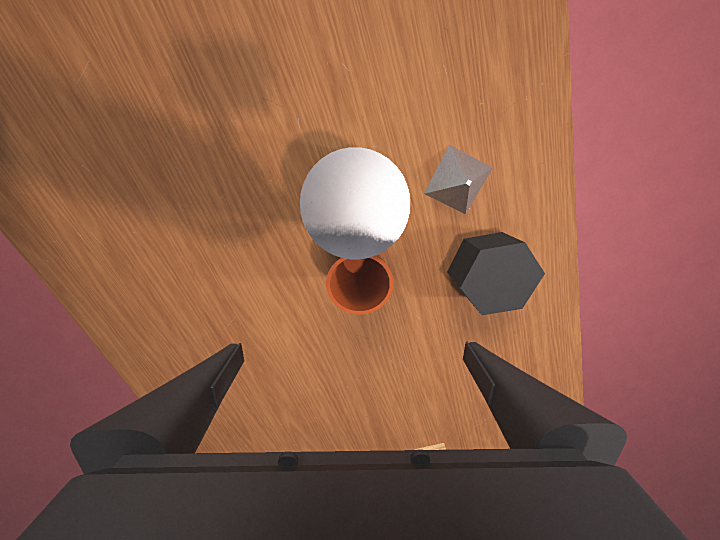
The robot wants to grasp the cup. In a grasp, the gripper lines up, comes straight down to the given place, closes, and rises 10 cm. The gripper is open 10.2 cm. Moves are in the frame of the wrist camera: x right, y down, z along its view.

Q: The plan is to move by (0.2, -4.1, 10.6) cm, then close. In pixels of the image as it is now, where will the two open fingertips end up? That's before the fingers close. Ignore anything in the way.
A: (298, 266) and (418, 265)

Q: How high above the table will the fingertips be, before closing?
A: 7.8 cm

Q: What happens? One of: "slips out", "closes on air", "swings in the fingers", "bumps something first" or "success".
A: closes on air
